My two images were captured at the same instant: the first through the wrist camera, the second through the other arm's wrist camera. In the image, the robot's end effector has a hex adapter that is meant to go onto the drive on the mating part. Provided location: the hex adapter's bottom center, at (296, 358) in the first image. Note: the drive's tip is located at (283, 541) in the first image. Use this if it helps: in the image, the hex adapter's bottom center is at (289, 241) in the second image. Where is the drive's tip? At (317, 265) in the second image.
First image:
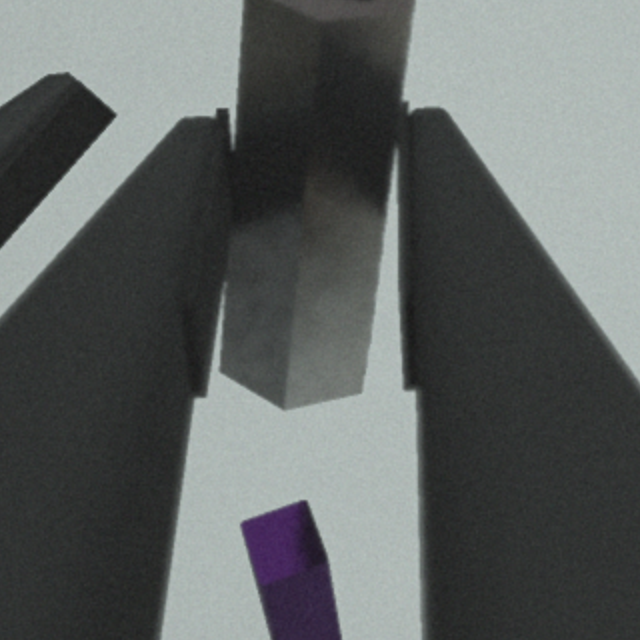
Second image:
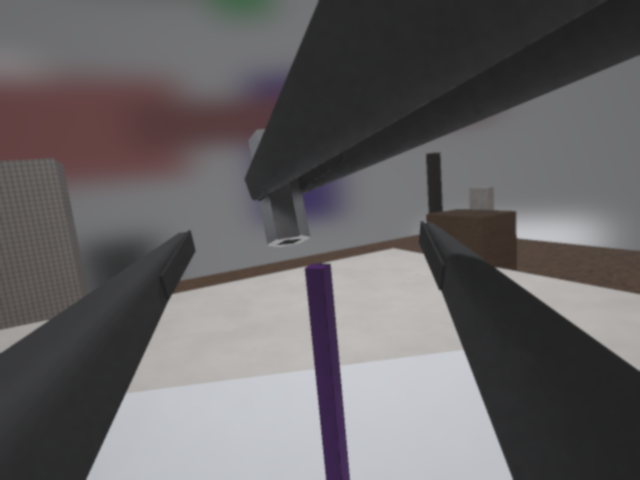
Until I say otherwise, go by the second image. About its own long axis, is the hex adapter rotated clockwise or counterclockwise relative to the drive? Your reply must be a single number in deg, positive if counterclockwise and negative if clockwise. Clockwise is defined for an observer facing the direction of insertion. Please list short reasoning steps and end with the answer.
Across its bottom, its midline runs from (272, 243) to (305, 240)
Matched to the drive, that would run from (278, 240) to (299, 243)
So it's rolled about 26° clockwise
=> -26
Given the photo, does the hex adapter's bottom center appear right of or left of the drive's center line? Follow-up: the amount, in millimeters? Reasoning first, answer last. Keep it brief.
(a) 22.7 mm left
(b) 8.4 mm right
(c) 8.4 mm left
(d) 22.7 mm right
Bottom at (289, 241), drive at (317, 265)
Gap along the axis ≈ 6.4 mm
Pushed straight on, it lands at (291, 260)
Its miss has a component of 25.9 px left
Scale that way ≈ 3.1 px/mm
Offset = 25.9 / 3.1 = 8.4 mm
=> c
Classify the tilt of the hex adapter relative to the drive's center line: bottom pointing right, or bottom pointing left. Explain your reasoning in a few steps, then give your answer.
Bottom at (289, 241)
10 mm back along its center line: (283, 213)
If it were straight, that would be at (286, 212)
The difference has a component of 2.8 px left
At about 2.99 px/mm, that's 2.8 / 2.99 = 0.9 mm
Its rear end leans asin(0.9 / 10) = 5° that way, so its bottom points right
=> right
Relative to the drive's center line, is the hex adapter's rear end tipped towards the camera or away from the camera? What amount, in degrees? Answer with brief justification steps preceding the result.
If it were straight, the hex adapter would be seen about 81° from end-on
It's seen about 101° from end-on
Its rear end leans 101 - 81 = 20° away from the camera, so its bottom points towards the camera
=> 20 deg away
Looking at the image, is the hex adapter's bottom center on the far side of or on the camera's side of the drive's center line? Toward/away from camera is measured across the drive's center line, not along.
far side
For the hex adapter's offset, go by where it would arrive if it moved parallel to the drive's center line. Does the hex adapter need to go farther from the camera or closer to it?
Closer to the camera, by 12.1 mm.
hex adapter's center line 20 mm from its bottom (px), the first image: (314, 175)
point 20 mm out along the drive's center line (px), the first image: (260, 435)
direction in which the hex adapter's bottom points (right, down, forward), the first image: [-0.10, 0.83, 0.55]
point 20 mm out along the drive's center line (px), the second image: (311, 201)
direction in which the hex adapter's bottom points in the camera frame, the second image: [0.20, 0.96, -0.19]
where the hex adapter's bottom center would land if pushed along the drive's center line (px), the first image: (302, 393)
